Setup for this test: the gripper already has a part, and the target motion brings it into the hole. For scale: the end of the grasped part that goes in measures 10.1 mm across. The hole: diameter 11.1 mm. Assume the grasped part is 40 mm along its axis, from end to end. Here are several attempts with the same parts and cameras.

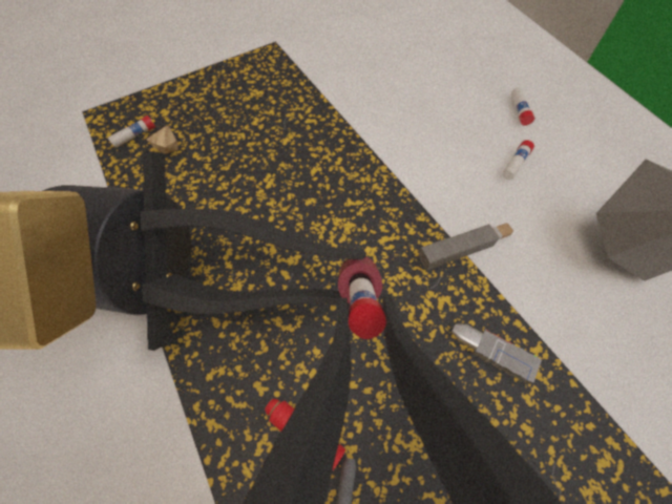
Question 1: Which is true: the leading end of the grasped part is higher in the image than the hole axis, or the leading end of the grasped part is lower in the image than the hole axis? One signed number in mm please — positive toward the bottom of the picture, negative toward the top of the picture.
0
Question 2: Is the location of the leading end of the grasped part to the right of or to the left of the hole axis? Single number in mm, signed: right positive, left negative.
0
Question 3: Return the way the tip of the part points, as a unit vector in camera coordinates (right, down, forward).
[0.02, -0.16, 0.99]

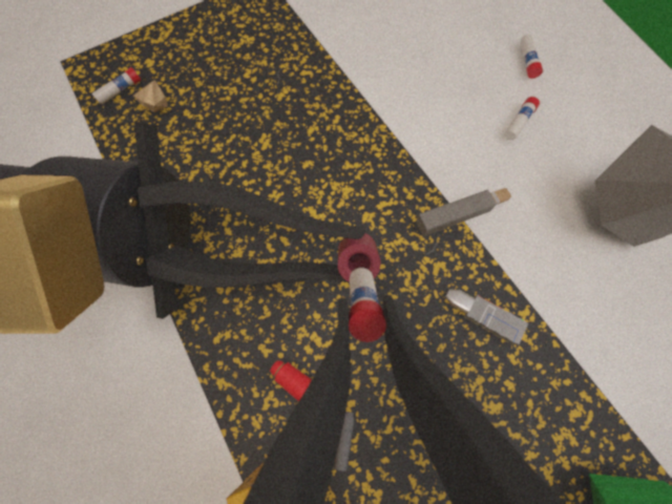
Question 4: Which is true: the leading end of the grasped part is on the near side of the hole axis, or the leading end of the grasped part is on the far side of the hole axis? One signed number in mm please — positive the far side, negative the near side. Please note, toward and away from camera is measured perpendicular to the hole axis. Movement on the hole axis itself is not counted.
0
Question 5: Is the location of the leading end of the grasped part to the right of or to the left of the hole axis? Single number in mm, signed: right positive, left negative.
0
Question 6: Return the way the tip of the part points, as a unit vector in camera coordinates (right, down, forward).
[0.02, -0.32, 0.95]

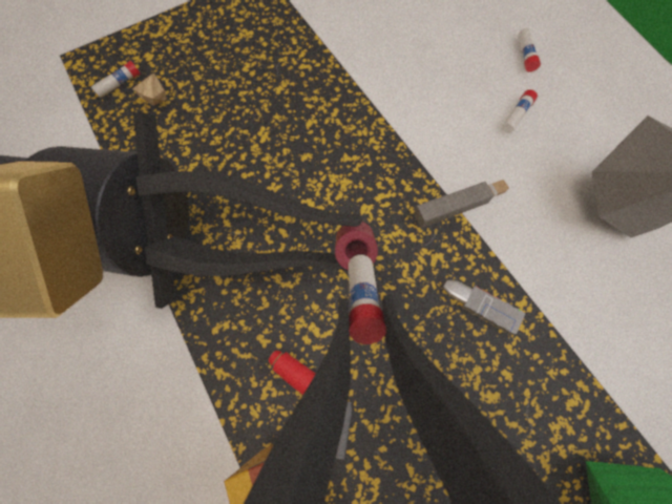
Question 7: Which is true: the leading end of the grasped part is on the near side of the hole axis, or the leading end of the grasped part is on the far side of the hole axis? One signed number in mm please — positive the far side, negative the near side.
-1
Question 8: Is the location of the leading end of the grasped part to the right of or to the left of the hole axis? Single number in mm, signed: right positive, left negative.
1
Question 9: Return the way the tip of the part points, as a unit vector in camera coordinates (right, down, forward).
[0.00, -0.52, 0.86]

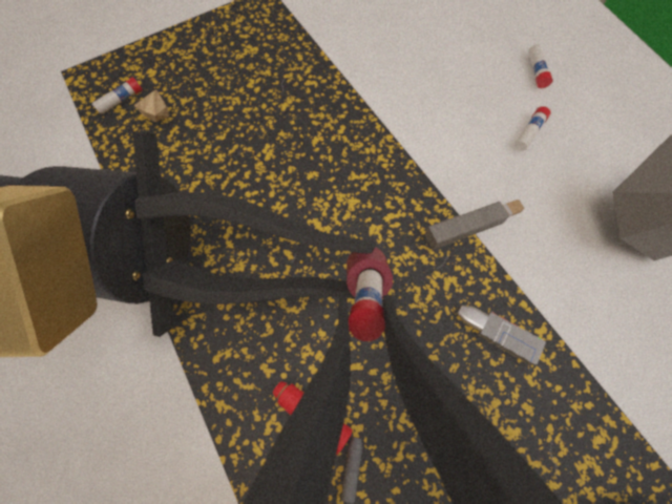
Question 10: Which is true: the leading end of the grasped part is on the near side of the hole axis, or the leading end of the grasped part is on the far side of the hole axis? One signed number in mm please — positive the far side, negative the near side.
-2
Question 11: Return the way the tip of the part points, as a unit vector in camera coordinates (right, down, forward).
[0.12, -0.29, 0.95]

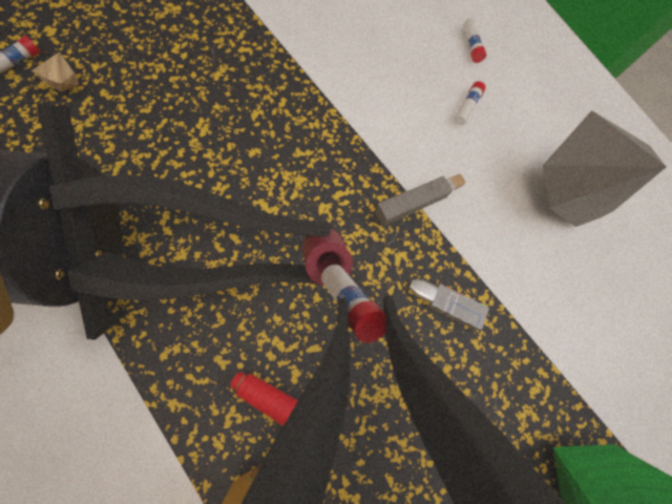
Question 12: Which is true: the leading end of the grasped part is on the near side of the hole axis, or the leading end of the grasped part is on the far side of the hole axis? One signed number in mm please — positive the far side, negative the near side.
3
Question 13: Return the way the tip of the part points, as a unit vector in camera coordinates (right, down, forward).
[-0.33, -0.37, 0.87]
